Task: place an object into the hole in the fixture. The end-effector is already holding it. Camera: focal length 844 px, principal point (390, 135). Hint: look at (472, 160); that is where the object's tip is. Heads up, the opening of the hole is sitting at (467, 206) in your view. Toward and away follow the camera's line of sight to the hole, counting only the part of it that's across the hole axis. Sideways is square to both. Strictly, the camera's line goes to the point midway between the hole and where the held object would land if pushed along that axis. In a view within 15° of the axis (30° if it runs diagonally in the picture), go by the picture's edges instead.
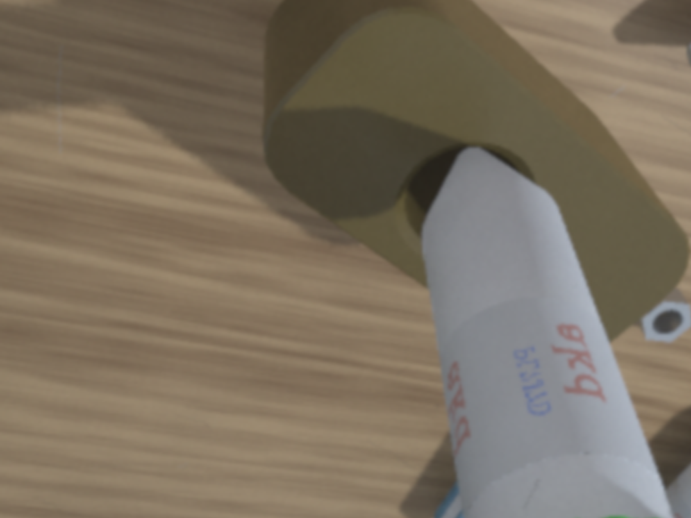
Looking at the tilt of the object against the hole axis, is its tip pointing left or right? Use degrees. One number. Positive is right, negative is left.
5
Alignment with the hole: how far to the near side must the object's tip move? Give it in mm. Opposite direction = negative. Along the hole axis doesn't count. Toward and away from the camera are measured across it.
-9.3
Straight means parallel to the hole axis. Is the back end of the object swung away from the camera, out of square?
Yes
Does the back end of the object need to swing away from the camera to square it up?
No
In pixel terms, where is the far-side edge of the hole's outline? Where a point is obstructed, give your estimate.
(485, 251)
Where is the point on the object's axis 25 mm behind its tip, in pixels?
(498, 260)
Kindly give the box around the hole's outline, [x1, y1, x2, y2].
[406, 152, 526, 256]
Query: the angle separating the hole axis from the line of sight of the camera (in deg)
35
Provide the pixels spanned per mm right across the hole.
5.7
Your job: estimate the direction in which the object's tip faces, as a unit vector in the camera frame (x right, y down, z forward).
[-0.07, -0.55, 0.83]
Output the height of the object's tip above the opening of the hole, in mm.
1.4
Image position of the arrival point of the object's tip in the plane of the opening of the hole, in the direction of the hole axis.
(470, 156)
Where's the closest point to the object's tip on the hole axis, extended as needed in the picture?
(468, 210)
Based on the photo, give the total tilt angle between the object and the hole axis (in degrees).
6
